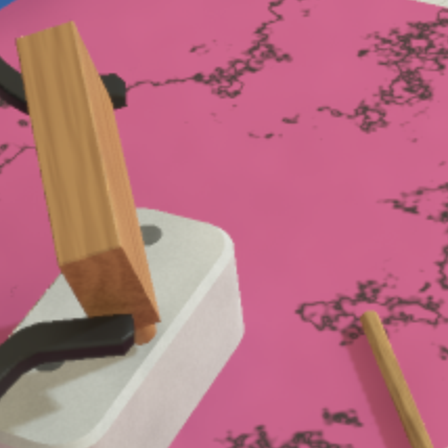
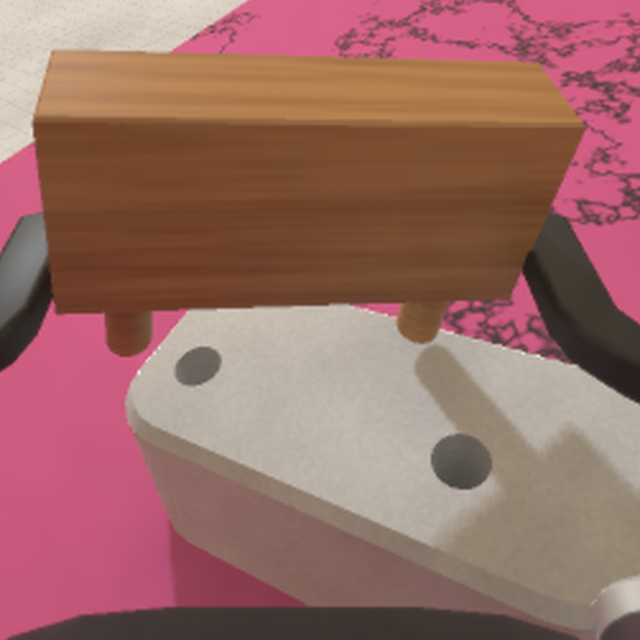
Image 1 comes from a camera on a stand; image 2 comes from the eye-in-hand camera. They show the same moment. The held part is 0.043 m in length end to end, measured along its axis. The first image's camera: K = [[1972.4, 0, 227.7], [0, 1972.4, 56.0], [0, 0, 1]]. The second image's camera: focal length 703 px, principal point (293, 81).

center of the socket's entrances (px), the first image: (98, 295)
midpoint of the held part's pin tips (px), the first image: (124, 251)
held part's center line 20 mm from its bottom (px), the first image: (98, 200)
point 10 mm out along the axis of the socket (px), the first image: (92, 259)
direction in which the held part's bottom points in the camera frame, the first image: [0.23, 0.59, 0.78]
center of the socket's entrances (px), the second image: (315, 408)
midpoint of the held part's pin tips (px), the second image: (277, 333)
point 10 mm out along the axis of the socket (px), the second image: (302, 356)
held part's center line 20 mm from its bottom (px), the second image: (294, 235)
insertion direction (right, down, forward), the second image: [0.18, 0.88, 0.44]
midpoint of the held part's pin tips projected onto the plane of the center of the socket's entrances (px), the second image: (288, 372)
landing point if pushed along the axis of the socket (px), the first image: (129, 279)
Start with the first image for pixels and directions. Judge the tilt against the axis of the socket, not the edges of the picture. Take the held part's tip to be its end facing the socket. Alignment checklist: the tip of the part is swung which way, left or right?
right
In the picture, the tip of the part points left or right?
right
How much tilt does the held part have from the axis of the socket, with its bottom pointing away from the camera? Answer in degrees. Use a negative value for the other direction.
+16
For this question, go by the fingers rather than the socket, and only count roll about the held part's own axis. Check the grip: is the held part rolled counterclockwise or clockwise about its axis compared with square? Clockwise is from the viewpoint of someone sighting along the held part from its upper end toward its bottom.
counterclockwise
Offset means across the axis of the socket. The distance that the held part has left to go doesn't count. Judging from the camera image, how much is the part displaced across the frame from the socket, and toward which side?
7.0 mm toward the right
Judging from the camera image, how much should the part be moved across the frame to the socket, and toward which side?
7.0 mm toward the left
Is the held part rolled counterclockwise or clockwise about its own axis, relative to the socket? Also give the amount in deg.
36° counterclockwise
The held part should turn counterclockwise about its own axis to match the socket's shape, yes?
no
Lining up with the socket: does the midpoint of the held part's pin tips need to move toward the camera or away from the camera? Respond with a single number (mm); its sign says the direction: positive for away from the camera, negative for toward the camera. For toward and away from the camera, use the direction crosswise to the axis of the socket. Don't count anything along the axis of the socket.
-3.0
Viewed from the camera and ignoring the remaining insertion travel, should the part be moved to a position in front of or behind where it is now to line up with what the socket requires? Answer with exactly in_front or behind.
in_front
